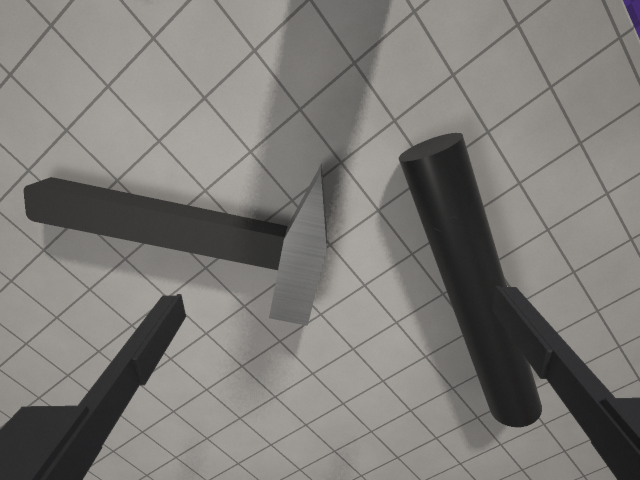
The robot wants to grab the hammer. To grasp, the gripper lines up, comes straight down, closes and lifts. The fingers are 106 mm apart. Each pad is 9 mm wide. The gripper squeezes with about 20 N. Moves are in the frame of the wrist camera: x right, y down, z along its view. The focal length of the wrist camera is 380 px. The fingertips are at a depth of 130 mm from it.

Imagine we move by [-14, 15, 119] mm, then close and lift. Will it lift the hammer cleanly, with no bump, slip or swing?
Yes.

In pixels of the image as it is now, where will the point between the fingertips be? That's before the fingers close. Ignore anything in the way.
[307, 295]

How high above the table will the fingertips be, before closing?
8 mm

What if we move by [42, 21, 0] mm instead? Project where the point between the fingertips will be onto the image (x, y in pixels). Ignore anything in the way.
[457, 363]

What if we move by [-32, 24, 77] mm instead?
[271, 323]

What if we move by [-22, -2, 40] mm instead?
[283, 283]

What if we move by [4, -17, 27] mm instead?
[343, 249]
